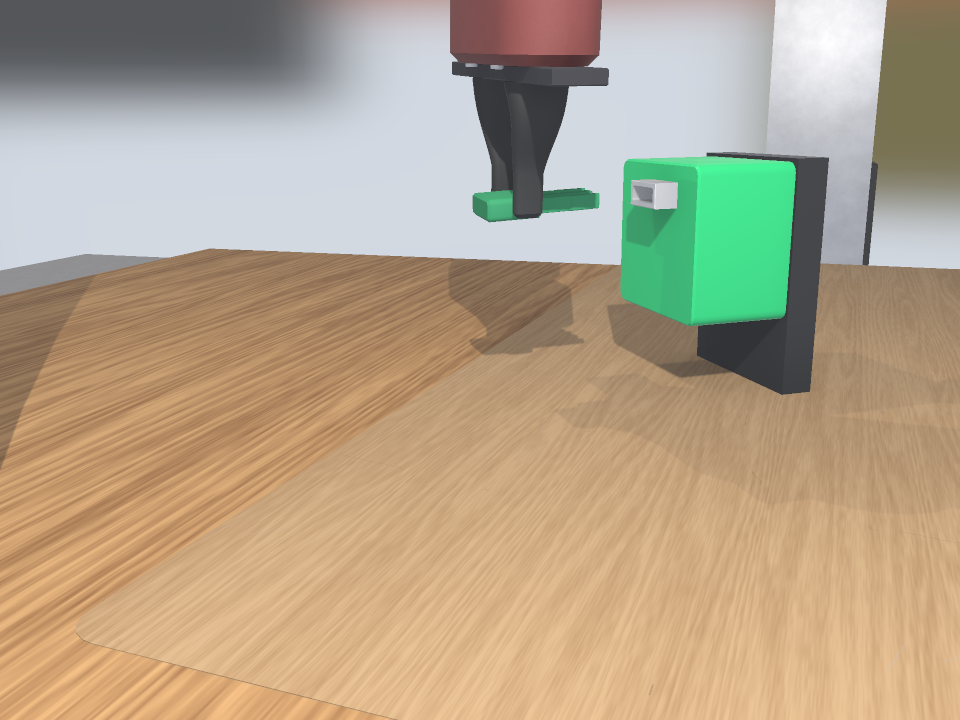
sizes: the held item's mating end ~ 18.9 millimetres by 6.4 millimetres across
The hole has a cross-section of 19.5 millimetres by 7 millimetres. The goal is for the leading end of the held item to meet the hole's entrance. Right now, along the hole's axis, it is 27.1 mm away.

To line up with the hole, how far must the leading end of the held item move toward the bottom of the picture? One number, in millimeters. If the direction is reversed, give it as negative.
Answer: -0.5
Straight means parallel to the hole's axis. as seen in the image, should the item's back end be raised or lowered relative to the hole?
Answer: it should be raised.
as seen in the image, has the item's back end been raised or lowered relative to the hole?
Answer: it's been lowered.
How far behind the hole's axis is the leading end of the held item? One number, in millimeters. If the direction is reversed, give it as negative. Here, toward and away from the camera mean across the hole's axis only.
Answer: -5.0
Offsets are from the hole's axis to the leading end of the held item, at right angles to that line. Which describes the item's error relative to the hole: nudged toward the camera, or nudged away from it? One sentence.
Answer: It's nudged toward the camera.
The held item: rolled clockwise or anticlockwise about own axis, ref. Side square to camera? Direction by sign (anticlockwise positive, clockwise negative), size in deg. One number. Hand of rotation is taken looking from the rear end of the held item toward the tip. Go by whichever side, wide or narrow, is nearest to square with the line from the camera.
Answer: -10.6
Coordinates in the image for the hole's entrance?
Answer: (642, 194)
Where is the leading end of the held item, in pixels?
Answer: (591, 197)
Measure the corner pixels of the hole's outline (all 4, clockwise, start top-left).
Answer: (632, 185), (652, 188), (652, 204), (632, 200)
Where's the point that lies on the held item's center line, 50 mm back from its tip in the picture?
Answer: (481, 207)
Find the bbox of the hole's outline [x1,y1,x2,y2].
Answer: [632, 185, 652, 204]
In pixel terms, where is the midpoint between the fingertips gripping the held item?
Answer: (515, 212)
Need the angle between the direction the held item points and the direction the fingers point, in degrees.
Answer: 92.4°
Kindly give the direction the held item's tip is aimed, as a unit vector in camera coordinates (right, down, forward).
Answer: [0.95, -0.13, 0.27]
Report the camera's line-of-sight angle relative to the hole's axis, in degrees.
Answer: 63.1°
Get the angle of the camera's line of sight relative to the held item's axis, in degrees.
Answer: 66.3°
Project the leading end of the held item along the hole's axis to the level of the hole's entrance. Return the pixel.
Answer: (647, 195)
